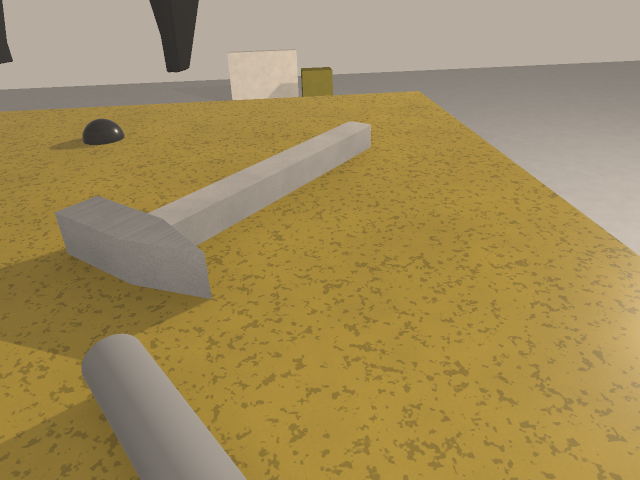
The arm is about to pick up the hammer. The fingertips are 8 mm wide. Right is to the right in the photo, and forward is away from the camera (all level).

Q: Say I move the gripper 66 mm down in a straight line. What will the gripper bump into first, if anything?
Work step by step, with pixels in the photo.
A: Path of the gripper's tip: [83, 66] to [117, 202]
Height above the table: 93 mm to 27 mm
Nothing is in the way.
Answer: Nothing
